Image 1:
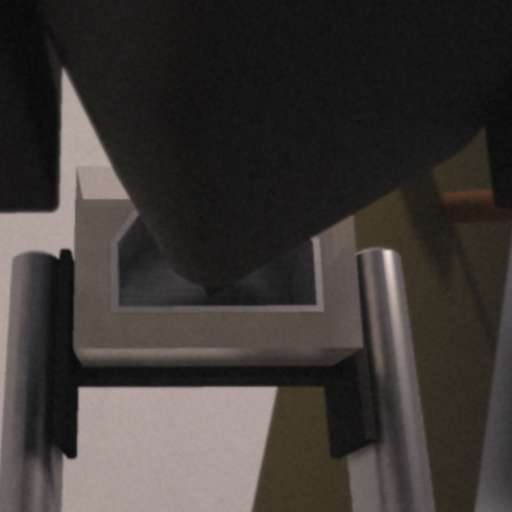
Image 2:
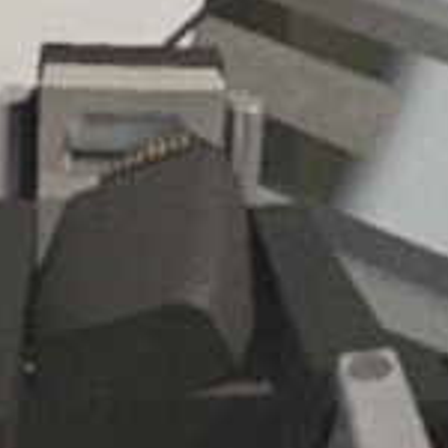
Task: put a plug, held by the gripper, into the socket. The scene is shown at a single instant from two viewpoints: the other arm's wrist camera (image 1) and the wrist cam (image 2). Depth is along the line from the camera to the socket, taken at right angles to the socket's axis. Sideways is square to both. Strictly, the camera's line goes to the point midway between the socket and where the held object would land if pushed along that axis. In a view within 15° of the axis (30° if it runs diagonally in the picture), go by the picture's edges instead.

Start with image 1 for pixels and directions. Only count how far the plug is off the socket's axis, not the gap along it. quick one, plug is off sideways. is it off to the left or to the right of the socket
to the right

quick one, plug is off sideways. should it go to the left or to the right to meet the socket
to the left

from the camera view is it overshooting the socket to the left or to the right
to the right

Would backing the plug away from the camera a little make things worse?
Yes

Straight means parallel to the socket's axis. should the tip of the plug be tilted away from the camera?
no

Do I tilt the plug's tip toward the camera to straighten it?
Yes.

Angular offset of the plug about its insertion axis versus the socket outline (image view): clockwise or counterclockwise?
counterclockwise

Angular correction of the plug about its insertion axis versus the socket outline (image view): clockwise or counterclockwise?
clockwise

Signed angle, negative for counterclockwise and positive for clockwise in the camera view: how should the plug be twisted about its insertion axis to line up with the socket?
28.5°

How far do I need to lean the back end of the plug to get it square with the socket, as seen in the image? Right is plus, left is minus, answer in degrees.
6.4°

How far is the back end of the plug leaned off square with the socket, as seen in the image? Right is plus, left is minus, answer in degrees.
-6.4°

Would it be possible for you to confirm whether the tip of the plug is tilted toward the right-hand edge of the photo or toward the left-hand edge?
It is tilted toward the right-hand edge.
